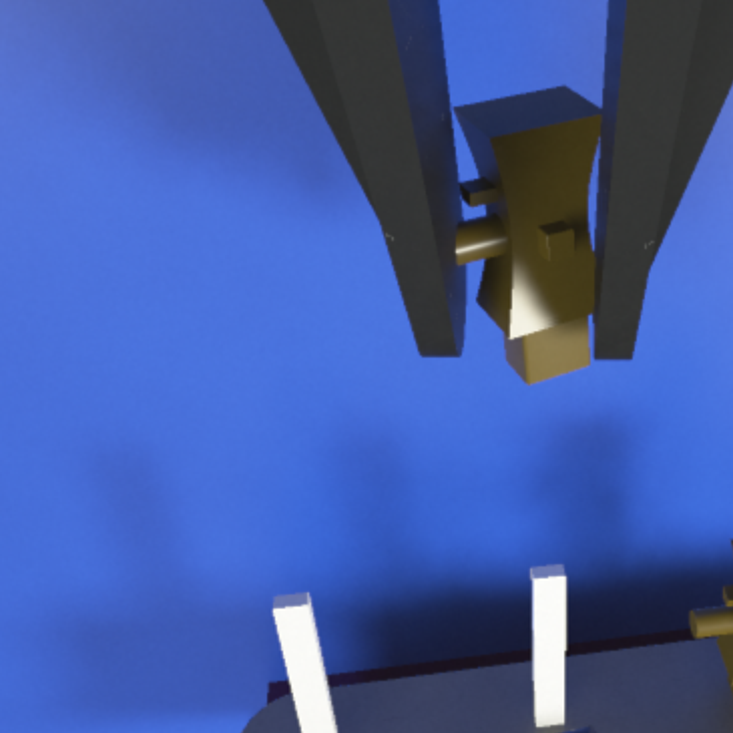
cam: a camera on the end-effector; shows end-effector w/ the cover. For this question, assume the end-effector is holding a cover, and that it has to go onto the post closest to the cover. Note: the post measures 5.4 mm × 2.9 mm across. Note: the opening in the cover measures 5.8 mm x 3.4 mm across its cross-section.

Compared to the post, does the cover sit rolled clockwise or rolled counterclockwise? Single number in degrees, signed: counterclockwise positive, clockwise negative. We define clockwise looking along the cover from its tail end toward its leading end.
18

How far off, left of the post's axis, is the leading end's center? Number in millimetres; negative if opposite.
-0.2

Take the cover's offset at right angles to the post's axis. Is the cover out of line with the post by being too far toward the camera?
Yes

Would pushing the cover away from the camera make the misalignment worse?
No

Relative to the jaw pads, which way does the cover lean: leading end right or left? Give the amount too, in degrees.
4 degrees right

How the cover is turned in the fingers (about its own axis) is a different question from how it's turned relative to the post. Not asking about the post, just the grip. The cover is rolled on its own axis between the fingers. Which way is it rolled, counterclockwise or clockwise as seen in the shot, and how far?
Counterclockwise, 27°

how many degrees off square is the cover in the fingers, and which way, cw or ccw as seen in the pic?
27° ccw

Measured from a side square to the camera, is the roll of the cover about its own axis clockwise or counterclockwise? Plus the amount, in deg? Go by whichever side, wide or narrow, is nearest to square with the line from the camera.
24 degrees counterclockwise

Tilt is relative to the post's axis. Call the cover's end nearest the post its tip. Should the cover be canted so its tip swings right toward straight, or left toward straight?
Left

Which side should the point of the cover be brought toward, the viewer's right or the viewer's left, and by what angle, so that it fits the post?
The viewer's left, 3°
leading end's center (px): (548, 363)
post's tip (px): (548, 571)
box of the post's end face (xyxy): [531, 563, 565, 579]
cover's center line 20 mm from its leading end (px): (538, 236)
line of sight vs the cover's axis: 57 degrees
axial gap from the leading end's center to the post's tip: 42.8 mm
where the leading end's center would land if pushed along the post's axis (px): (549, 578)
